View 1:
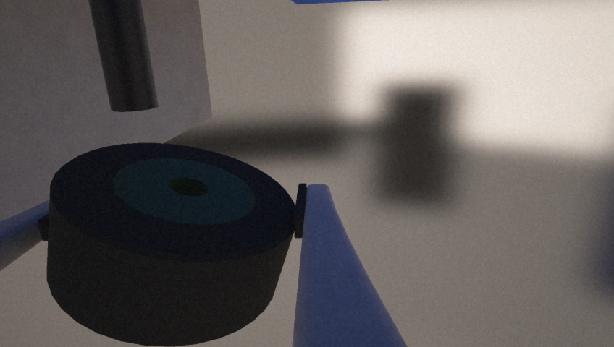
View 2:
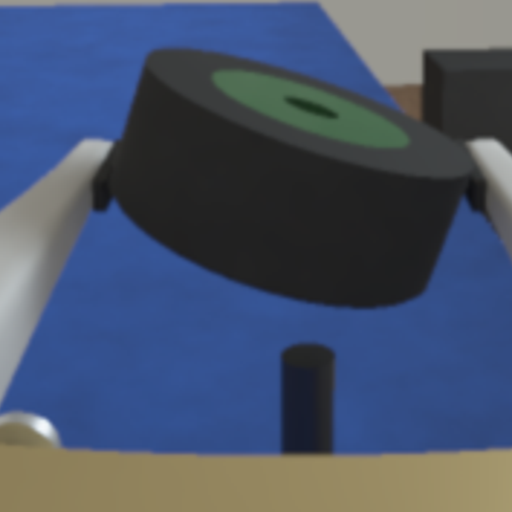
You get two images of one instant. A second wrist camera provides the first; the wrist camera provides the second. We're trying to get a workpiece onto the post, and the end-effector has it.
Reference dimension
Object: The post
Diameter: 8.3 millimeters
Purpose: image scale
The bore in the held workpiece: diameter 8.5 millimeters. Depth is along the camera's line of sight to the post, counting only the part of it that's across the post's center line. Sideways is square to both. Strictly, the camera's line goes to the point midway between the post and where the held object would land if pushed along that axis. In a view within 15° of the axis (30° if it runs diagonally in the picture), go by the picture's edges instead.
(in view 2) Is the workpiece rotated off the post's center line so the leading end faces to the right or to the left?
left

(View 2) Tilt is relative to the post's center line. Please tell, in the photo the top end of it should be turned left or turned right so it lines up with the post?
left

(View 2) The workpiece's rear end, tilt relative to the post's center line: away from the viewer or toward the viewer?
away

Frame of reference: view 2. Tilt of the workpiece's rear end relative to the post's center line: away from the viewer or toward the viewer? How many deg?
2° away

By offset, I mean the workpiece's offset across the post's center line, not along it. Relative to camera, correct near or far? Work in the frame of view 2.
Near

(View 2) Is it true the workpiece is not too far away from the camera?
No
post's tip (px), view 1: (135, 108)
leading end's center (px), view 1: (188, 186)
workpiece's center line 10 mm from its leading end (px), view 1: (181, 224)
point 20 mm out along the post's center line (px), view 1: (153, 204)
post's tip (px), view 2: (308, 355)
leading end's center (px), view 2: (269, 229)
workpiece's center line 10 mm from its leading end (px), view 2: (290, 168)
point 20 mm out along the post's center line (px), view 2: (308, 233)
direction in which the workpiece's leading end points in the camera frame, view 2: [-0.31, 0.94, 0.12]
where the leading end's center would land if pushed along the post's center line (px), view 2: (270, 337)
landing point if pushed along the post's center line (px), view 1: (176, 102)
